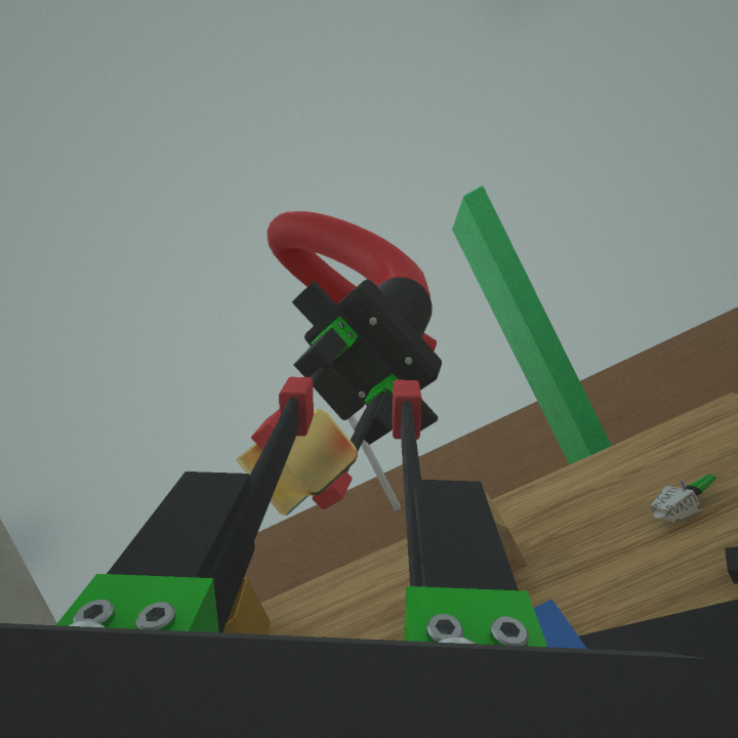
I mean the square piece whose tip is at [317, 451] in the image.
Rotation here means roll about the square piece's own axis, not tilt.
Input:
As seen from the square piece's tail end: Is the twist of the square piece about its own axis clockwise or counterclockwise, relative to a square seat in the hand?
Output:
Counterclockwise
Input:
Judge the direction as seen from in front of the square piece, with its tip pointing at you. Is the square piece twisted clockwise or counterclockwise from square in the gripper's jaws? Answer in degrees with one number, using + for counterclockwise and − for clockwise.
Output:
-6.3
